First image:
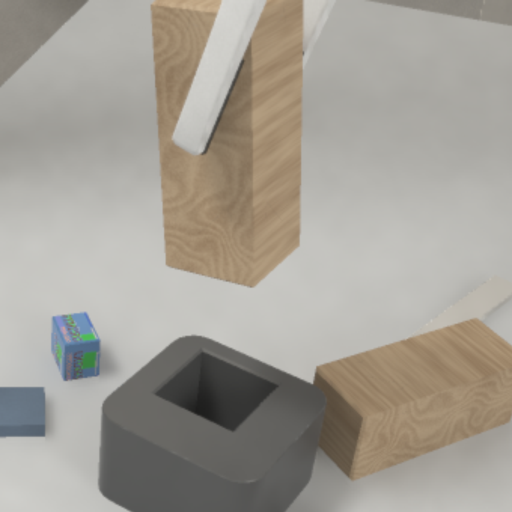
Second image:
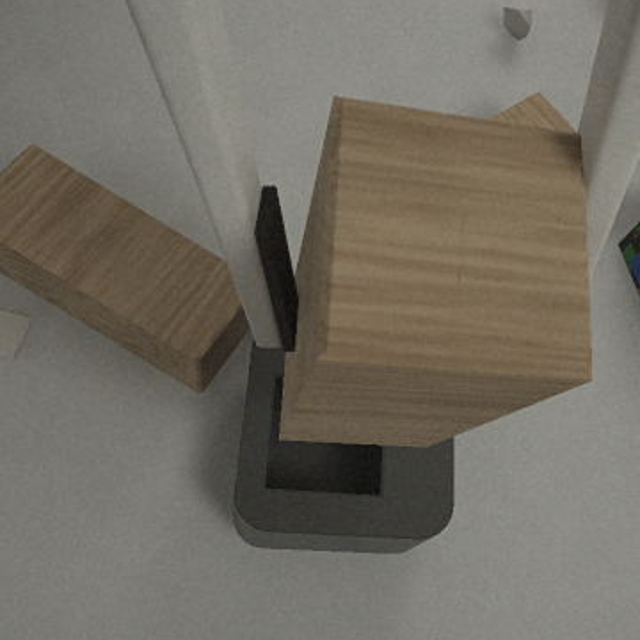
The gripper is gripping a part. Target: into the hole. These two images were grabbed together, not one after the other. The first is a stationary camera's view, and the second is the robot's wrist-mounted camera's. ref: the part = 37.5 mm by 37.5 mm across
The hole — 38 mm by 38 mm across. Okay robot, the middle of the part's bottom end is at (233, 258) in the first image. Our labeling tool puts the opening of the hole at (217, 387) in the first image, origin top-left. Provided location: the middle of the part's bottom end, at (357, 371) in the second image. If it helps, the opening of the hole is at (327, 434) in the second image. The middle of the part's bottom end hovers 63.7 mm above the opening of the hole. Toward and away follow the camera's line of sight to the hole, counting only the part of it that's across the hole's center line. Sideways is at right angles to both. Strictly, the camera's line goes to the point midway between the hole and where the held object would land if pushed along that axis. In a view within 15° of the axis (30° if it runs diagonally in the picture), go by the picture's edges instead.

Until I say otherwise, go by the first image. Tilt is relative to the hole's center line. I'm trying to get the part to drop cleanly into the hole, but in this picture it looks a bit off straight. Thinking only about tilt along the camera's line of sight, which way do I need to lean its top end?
Toward the camera
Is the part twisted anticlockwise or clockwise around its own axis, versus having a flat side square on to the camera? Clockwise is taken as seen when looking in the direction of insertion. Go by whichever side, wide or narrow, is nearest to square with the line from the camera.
Clockwise
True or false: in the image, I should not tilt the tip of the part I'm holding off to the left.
False
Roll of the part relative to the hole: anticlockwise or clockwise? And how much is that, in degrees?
1° anticlockwise
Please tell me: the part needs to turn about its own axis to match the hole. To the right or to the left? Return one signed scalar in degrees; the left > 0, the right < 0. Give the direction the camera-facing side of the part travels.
1
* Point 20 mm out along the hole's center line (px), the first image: (222, 349)
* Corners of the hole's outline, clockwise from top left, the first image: (153, 392), (202, 349), (278, 383), (233, 430)
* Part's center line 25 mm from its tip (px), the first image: (232, 197)
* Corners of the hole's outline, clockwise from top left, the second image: (276, 376), (385, 386), (381, 494), (264, 487)
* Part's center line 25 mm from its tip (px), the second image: (373, 351)
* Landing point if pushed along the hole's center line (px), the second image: (327, 434)
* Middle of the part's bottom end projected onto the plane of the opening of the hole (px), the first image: (217, 387)
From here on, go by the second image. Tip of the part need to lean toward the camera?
Yes
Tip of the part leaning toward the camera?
No
